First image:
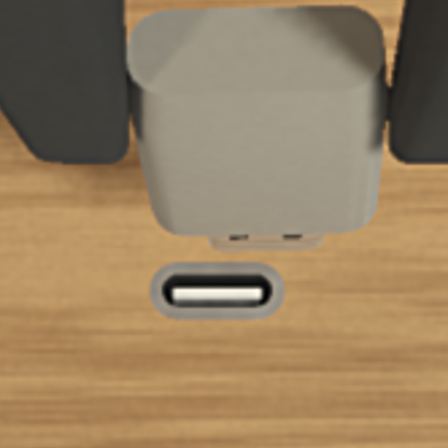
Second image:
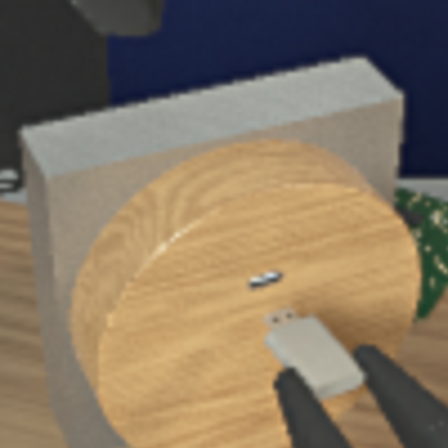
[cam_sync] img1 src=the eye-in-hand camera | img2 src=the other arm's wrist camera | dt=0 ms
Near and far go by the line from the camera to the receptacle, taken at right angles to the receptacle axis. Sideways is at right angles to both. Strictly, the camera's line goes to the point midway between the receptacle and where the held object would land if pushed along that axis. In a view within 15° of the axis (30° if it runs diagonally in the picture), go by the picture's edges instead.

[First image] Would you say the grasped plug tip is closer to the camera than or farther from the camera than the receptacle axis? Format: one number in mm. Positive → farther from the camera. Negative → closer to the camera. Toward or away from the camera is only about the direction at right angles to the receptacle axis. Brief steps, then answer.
The first image: tip at x=266, y=235, receptacle at x=217, y=290
The second image: tip at x=276, y=313, receptacle at x=265, y=280
Let g be the gap along the axis, d the offset away from the first image's camera, and s the offset to the right in the first image
s ≈ 3.2 mm
In the first image it looks 4.1 mm out along the axis: 0.31 g + 0.95 d - 0.03 s = 4.1
In the second image it looks 8.4 mm out along the axis: 0.71 g + 0.58 d - 0.39 s = 8.4
Solving: g = 13.6 mm, d = 0.0 mm
Answer: 0.0

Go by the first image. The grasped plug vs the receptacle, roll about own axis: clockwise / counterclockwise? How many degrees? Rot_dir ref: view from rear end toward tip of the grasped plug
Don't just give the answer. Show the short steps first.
Across its tip, its midline runs from x=207, y=236 to x=325, y=234
Matched to the receptacle, that would run from x=207, y=236 to x=325, y=234
So it's rolled about 0°
Answer: 0°
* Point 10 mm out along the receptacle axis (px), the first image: x=219, y=246
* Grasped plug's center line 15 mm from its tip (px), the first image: x=261, y=152
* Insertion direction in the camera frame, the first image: [0.00, 0.30, 0.95]
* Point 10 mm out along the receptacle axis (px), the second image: x=281, y=303
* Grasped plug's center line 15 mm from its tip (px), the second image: x=307, y=349
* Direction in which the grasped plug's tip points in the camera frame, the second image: [-0.48, -0.48, 0.74]
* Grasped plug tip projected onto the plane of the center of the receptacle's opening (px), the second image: x=254, y=281
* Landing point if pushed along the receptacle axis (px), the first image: x=258, y=296

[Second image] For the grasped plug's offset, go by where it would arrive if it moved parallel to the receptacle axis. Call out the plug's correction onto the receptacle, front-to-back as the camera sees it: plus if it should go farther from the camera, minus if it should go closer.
+1.9 mm

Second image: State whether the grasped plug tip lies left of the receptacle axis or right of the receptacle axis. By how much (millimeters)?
2.6 mm left

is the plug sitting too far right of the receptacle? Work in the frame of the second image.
no
